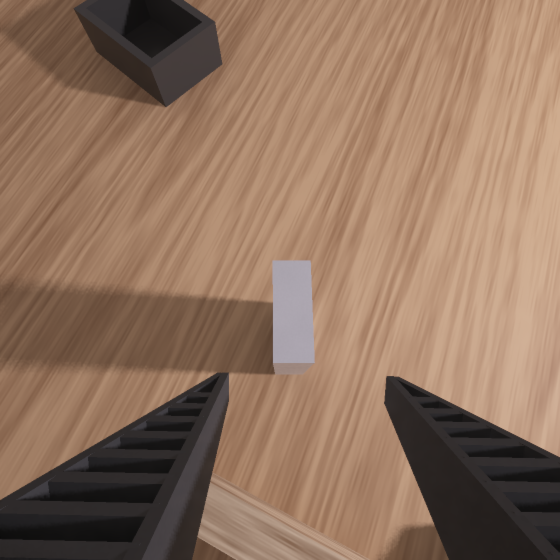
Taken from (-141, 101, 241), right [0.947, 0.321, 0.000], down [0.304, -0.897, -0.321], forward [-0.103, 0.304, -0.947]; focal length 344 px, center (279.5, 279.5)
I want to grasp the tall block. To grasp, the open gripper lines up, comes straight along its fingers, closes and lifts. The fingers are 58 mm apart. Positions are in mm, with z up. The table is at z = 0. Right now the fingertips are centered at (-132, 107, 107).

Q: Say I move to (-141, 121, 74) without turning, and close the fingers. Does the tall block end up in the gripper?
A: Yes

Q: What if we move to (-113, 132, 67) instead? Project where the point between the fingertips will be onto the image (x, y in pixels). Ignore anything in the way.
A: (352, 353)

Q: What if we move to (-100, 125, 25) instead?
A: (356, 378)

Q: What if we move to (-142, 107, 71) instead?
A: (280, 382)

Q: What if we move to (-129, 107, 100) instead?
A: (313, 389)

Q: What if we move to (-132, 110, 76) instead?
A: (303, 382)

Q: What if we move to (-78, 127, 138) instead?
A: (517, 377)

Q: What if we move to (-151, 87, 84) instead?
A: (245, 419)
